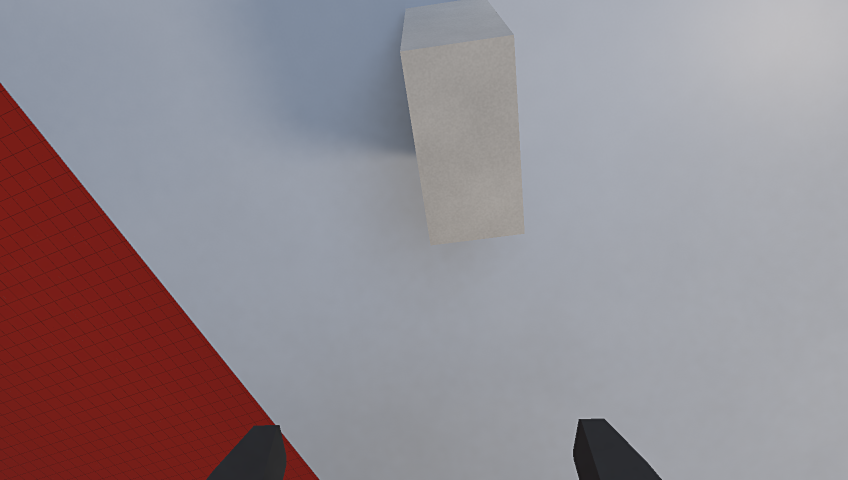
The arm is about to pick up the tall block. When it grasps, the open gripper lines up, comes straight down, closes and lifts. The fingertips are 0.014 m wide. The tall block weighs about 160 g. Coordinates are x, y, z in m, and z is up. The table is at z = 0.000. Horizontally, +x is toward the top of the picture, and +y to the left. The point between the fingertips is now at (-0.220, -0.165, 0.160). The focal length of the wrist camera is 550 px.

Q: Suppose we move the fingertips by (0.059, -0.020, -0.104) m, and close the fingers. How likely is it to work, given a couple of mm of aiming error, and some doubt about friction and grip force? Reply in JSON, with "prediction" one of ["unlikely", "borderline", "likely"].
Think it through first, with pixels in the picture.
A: Open fingertips: (385, 68) and (584, 64)
Their height above the table: 0.056 m
Way in: clear.
The fingers overlap it by 0.025 m from their tips.
Width at the pads: 0.033 m
Once gripped, the pads press on it head-on.
Weight: about 160 g
Center of mass: (459, 110), 0.020 m horizontally from the middle of where it's gripped
The pads can hold that.
Answer: {"prediction": "likely"}

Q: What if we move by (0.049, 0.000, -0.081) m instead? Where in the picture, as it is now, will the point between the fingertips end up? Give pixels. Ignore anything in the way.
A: (425, 118)

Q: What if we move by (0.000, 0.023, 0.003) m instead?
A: (325, 451)

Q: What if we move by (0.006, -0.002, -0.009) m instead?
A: (437, 390)

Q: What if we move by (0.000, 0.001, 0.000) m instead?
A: (426, 438)
